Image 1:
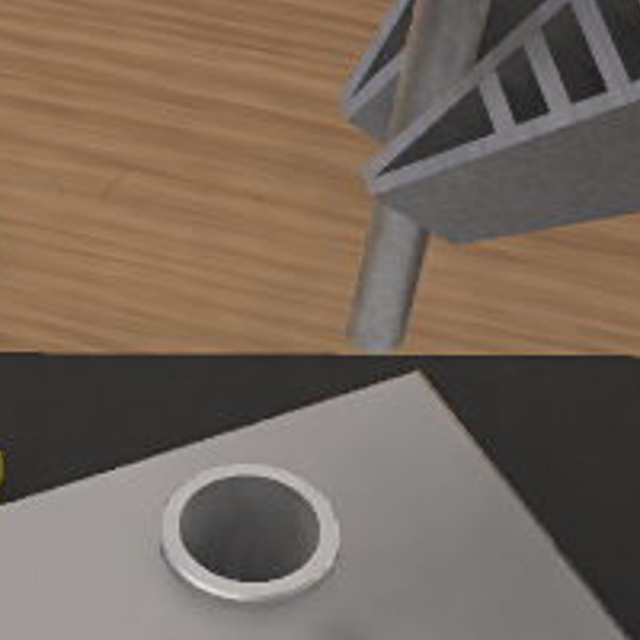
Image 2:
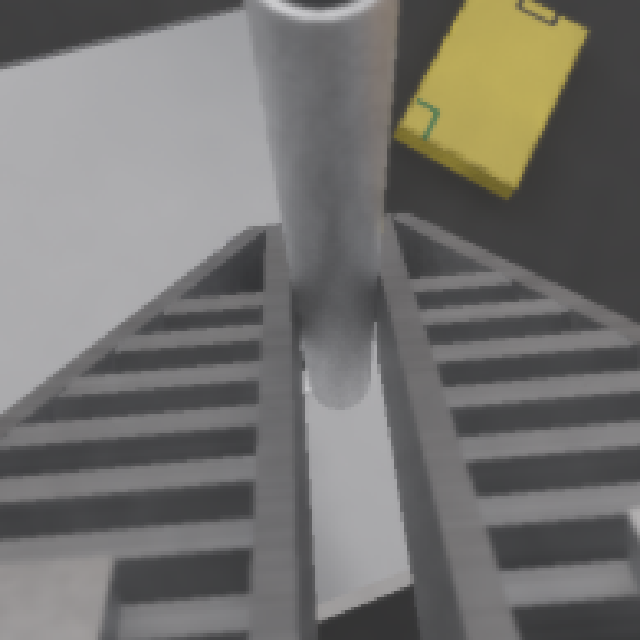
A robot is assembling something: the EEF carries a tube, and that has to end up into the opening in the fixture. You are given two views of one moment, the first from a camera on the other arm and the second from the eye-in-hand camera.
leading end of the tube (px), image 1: [375, 331]
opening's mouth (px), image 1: [249, 527]
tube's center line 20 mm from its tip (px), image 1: [406, 198]
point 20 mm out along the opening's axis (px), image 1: [261, 400]
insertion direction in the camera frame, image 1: [0.02, 0.66, 0.75]
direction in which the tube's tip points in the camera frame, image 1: [0.00, 0.54, 0.84]
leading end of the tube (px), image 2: [339, 376]
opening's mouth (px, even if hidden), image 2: [270, 311]
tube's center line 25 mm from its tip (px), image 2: [336, 311]
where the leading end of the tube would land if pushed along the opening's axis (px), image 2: [307, 421]
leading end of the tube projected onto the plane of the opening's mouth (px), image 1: [351, 491]

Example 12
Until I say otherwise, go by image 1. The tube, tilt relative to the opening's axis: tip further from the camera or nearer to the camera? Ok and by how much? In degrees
8.5° further

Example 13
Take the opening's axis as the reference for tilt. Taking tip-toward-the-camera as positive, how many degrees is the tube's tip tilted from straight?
-8.5 degrees

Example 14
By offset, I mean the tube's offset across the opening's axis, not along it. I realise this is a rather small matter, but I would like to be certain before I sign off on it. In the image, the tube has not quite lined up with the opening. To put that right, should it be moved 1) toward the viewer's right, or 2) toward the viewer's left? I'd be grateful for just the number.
2

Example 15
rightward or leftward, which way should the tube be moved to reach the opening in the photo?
leftward

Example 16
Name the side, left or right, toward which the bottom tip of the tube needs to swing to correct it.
right

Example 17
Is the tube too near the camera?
No

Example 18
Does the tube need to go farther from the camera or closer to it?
Closer to the camera, by 7.1 mm.

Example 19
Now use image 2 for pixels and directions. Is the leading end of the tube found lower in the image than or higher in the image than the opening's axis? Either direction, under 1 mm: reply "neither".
lower

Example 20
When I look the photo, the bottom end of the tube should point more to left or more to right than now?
left

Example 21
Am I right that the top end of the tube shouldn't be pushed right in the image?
No
